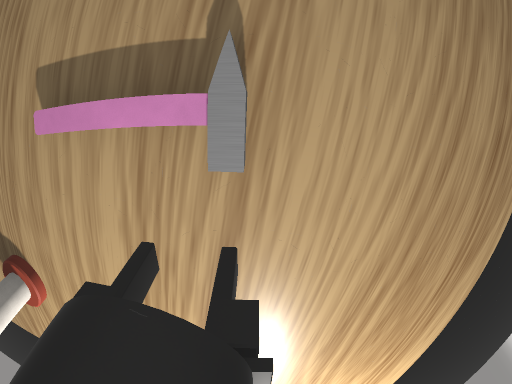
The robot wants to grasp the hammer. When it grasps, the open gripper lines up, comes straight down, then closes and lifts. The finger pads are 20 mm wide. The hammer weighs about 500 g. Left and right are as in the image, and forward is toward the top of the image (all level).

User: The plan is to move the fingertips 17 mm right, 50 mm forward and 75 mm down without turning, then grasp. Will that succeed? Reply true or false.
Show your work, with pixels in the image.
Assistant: Open fingertips: [203, 146] and [253, 147]
Their height above the table: 13 mm
Way in: clear.
The fingers overlap it by 14 mm from their tips.
Width at the pads: 26 mm
Once gripped, the pads press on it head-on.
Weight: about 500 g
Center of mass: [214, 113], 28 mm horizontally from the middle of where it's gripped
The pads can hold that.
Answer: true

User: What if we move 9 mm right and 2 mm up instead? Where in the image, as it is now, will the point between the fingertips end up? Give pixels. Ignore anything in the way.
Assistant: [202, 261]

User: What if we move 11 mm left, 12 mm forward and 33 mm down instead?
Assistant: [182, 214]
